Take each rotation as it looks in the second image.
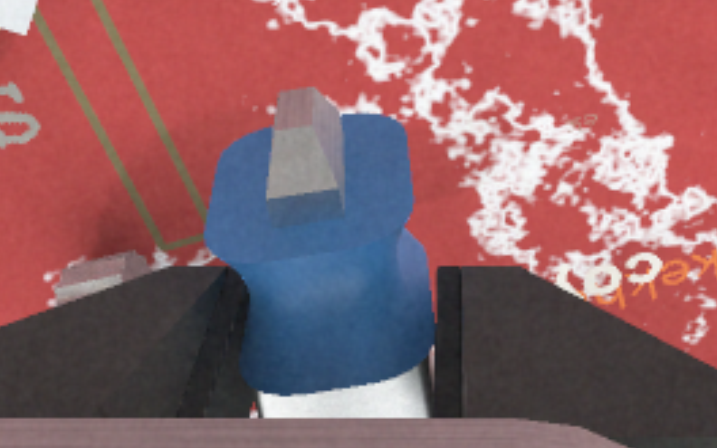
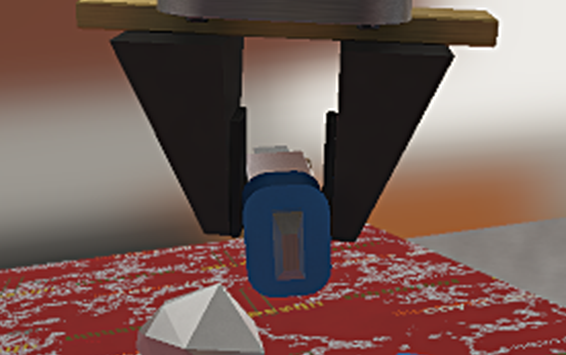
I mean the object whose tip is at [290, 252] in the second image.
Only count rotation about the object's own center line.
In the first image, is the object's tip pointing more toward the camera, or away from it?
Toward
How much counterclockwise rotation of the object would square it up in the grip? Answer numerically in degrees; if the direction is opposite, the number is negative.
-5
